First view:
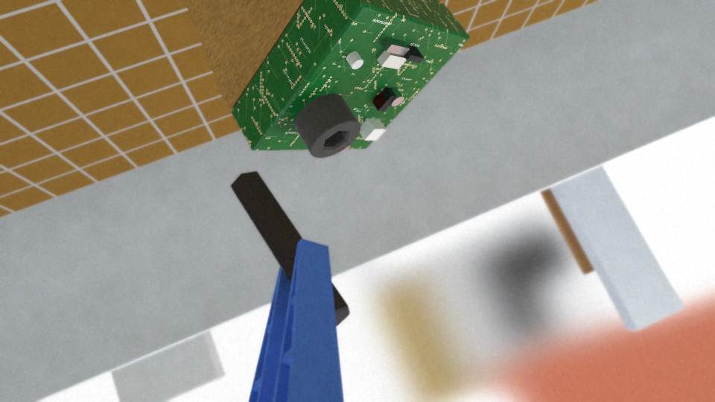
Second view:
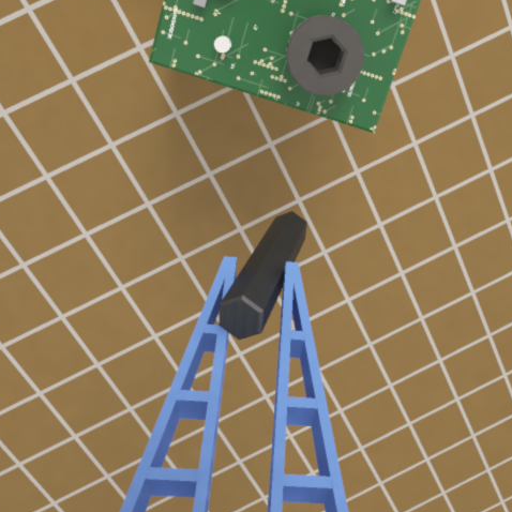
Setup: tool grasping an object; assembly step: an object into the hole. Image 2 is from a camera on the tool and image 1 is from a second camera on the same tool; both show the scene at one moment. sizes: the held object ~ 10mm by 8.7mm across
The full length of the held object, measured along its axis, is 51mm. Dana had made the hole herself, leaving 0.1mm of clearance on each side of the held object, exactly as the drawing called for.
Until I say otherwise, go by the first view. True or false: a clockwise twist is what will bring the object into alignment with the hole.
True

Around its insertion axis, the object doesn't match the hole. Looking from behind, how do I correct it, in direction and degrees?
Clockwise by 11°

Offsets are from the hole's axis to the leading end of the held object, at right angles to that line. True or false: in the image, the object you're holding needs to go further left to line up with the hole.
False

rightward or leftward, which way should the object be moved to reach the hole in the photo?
rightward

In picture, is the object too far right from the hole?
No

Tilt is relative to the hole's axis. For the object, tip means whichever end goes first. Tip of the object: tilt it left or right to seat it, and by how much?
Right by 6°

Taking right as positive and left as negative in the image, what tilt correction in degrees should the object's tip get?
6°

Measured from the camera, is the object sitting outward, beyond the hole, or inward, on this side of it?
Inward

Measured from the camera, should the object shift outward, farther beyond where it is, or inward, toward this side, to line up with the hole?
Outward

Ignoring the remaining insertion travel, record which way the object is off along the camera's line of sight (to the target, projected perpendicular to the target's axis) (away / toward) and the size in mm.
Toward, 32 mm

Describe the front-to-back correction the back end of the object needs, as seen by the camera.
Leaning away from the camera

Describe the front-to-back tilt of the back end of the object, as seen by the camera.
Leaning toward the camera
